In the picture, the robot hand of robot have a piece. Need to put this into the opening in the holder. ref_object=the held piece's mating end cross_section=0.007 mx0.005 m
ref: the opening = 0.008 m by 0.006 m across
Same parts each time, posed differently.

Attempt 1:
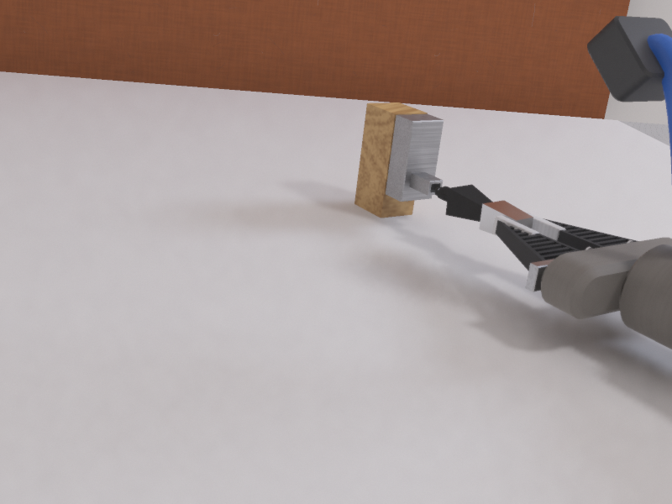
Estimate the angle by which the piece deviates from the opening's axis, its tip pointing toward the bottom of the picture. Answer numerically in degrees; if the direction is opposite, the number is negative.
0
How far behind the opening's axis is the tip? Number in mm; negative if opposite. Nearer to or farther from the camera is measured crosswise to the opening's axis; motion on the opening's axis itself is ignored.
-1.5
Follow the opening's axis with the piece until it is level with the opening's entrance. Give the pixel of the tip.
(433, 188)

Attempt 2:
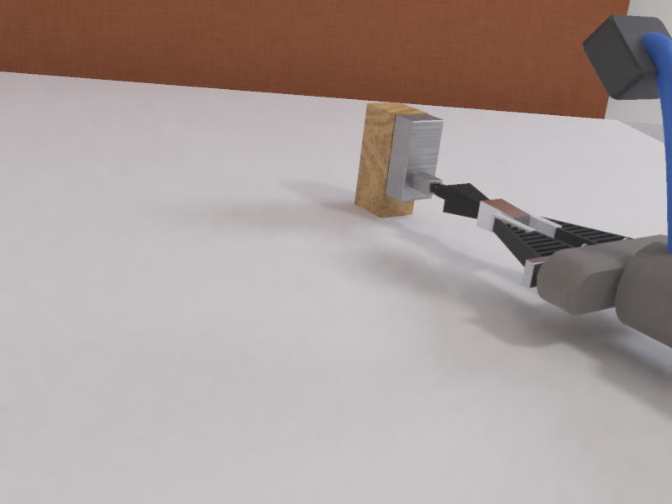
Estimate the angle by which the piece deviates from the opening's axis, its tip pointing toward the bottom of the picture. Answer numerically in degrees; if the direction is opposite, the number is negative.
0
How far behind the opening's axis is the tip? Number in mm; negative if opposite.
0.0
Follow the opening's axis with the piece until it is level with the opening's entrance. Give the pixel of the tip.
(435, 187)

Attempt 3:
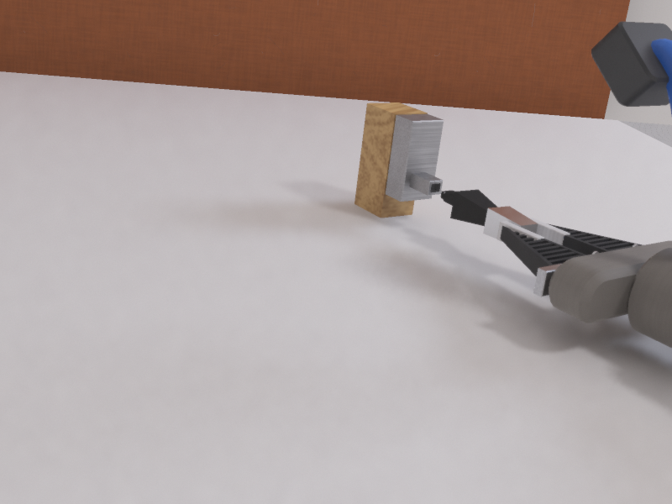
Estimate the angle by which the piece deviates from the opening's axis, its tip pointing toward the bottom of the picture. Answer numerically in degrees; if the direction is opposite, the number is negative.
-1
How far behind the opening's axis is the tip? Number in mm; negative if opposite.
+3.6
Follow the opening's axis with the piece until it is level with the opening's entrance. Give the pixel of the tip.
(438, 191)
